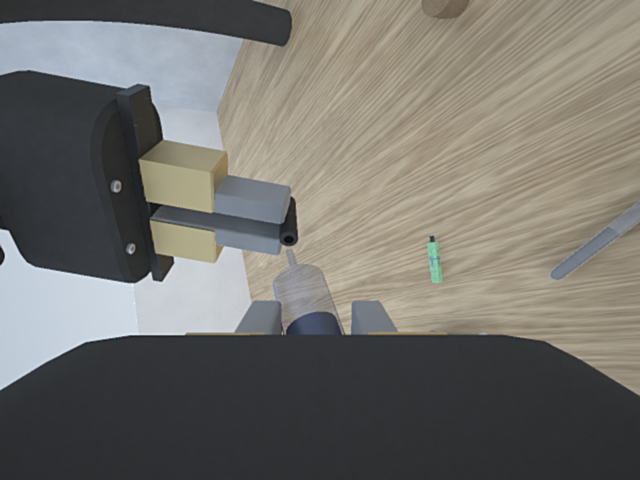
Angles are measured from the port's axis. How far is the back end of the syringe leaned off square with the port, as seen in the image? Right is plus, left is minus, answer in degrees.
11°
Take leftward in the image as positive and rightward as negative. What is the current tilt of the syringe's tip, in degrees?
11°
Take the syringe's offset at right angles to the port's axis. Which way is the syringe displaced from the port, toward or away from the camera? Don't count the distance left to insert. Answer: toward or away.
toward
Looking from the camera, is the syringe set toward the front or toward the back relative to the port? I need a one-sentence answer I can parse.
It is set toward the front.
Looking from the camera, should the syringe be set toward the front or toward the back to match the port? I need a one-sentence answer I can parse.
It should be set toward the back.
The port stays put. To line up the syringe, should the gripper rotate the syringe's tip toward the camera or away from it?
Rotate the tip 7° away from the camera.
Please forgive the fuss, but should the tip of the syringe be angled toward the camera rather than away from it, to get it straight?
No
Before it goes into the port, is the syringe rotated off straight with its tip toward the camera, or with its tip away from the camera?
It's rotated with its tip toward the camera.
